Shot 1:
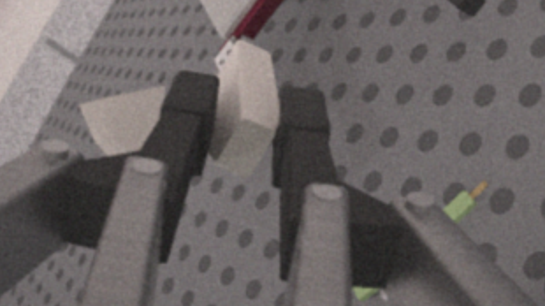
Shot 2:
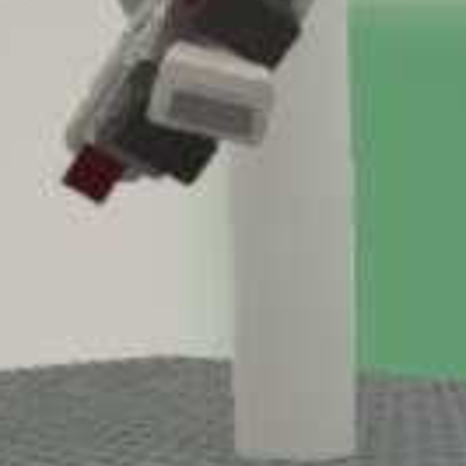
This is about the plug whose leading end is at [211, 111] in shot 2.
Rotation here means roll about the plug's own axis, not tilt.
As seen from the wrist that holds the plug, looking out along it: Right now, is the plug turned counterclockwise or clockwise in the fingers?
Clockwise
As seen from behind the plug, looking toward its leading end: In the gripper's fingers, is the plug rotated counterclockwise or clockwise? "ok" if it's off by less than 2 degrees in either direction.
Clockwise
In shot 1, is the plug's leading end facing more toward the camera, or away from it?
Away
